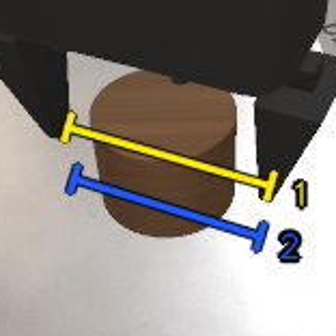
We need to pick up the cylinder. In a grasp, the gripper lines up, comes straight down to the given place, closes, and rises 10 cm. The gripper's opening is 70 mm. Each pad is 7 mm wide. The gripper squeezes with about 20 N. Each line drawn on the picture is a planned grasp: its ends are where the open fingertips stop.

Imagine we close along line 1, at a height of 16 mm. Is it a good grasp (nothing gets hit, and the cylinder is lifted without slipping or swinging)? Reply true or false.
true
